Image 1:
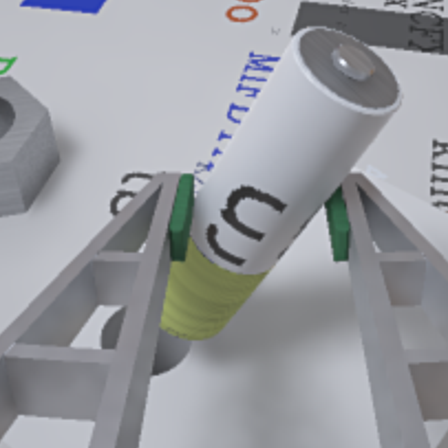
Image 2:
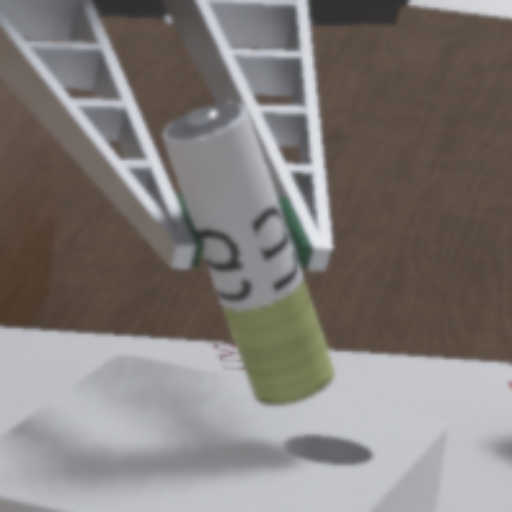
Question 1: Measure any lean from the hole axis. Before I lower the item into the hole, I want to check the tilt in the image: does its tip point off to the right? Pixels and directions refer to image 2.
Yes

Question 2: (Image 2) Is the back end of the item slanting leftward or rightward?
It slants leftward.

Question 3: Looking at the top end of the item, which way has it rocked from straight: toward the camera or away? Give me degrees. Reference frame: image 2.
Toward the camera, 10°

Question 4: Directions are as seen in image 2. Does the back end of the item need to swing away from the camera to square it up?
Yes

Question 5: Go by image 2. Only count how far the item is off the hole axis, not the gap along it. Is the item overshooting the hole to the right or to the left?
left

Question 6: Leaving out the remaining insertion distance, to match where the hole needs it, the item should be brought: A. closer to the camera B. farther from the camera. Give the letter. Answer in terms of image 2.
B

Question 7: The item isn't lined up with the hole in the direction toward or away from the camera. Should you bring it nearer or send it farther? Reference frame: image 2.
Farther
